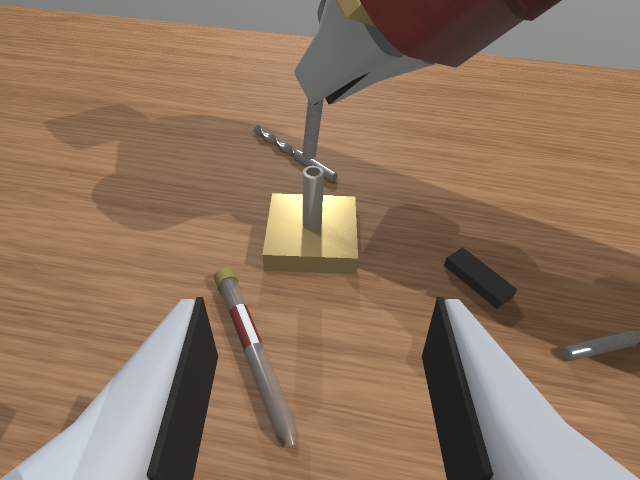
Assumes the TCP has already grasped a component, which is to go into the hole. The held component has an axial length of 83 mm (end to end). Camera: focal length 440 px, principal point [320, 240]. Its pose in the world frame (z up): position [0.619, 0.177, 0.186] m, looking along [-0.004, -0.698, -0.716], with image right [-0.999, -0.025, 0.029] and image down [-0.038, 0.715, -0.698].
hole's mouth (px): [313, 171]
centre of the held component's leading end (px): [308, 155]
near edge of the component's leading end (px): [308, 159]
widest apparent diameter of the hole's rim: 14 px
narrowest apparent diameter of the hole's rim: 9 px
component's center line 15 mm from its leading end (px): [312, 130]
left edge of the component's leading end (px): [303, 155]
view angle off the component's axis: 52°
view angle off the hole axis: 53°
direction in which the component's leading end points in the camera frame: [-0.12, 0.65, 0.75]
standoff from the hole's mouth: 0.009 m
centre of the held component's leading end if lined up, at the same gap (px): [313, 157]
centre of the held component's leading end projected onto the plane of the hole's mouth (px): [308, 170]
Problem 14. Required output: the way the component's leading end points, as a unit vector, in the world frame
[0.09, -0.06, -0.99]
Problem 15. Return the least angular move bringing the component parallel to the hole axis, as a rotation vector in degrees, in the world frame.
[3, 5, 0]
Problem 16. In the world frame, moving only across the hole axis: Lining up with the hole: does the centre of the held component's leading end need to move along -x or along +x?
-x
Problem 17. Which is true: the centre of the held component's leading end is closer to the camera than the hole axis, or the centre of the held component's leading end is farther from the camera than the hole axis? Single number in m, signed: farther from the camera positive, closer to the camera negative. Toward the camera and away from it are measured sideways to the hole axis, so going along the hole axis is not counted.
0.001
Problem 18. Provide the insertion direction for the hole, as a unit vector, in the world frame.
[0.00, 0.00, -1.00]
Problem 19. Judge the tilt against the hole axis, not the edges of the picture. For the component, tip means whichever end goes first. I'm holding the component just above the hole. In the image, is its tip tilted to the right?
No
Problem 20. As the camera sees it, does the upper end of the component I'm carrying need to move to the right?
No
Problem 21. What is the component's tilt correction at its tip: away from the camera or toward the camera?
The tip needs 4° toward the camera.
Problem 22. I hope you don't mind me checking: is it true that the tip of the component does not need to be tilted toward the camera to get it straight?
No
